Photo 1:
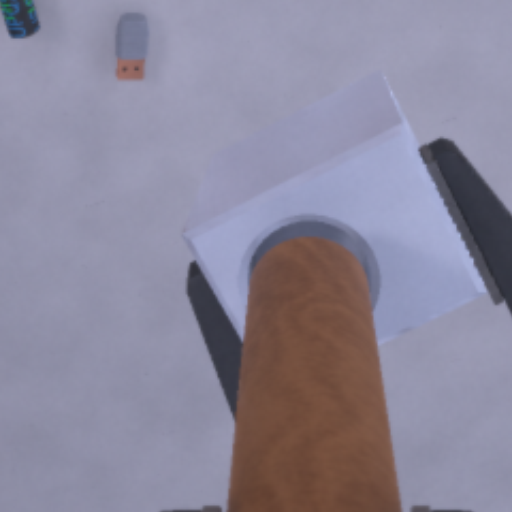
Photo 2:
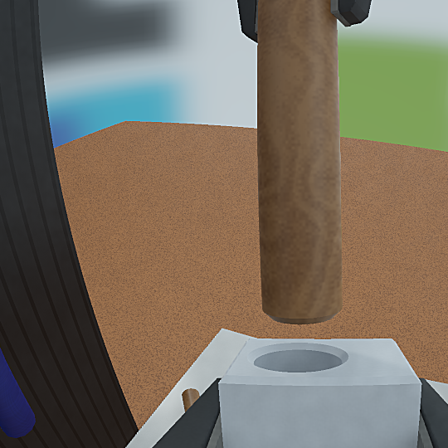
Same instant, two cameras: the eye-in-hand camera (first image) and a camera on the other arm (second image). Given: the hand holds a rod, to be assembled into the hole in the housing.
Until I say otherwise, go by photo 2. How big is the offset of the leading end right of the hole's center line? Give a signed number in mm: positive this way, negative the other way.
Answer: +1.2
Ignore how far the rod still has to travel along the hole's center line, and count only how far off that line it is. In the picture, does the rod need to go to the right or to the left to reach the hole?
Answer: It needs to go to the left.
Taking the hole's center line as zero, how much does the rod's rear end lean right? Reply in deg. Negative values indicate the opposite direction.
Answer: -1
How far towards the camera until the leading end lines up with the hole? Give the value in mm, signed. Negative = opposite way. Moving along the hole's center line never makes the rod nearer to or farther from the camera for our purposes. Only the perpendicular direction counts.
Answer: +2.3
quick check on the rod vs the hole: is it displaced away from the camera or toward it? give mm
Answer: away from the camera, 2.3 mm
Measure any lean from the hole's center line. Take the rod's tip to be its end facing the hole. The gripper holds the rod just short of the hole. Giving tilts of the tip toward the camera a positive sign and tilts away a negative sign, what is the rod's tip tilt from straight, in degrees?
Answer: -4°
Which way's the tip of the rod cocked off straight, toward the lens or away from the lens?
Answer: Away
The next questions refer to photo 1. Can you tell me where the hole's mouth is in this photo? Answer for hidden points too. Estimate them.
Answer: [309, 283]
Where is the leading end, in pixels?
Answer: [308, 287]
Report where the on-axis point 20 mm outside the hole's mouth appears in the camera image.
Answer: [308, 325]
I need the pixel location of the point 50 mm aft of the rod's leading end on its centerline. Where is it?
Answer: [312, 448]
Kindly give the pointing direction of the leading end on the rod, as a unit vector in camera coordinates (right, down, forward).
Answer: [0.00, -0.32, 0.95]
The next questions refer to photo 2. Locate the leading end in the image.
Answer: [302, 315]
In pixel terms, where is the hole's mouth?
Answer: [297, 355]
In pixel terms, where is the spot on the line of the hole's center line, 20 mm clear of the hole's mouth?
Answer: [297, 275]
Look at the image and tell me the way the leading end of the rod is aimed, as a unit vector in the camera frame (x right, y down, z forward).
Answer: [0.02, 0.99, 0.12]
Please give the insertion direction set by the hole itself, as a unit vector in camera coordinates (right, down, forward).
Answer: [0.00, 1.00, 0.05]
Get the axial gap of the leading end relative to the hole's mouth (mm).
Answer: 9.8 mm
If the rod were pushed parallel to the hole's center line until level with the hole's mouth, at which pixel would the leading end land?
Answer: [302, 353]
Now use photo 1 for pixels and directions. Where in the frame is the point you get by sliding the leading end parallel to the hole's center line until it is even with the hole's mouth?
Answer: [308, 269]
